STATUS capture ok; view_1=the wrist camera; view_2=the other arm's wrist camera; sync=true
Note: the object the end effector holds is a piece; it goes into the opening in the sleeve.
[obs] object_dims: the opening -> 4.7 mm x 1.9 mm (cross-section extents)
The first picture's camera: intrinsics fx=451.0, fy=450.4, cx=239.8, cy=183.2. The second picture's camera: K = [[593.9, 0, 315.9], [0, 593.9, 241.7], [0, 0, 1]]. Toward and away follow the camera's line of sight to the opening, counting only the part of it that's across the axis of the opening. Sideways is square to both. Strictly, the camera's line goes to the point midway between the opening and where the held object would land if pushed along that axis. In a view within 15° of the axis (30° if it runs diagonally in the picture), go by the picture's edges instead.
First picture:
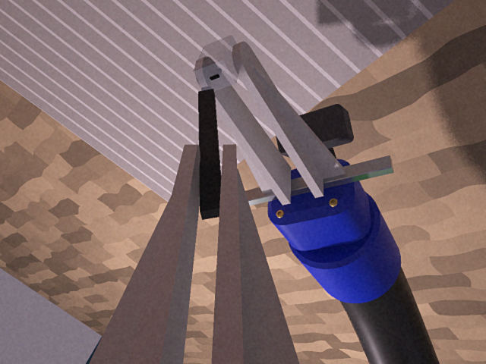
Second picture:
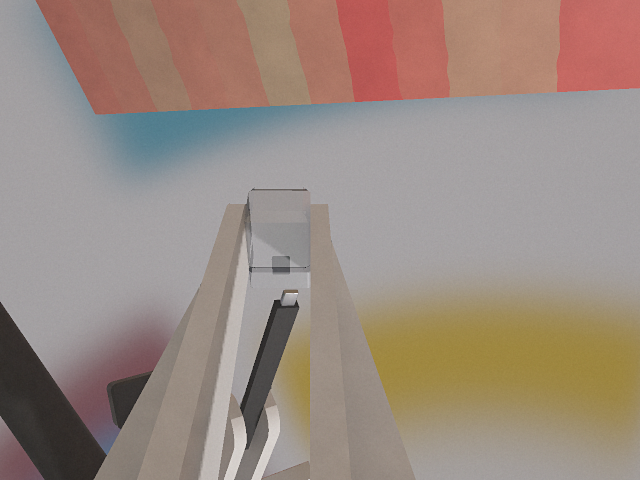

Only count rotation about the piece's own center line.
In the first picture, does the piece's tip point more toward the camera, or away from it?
away

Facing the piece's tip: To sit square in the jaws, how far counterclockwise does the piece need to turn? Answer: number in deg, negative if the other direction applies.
9.2
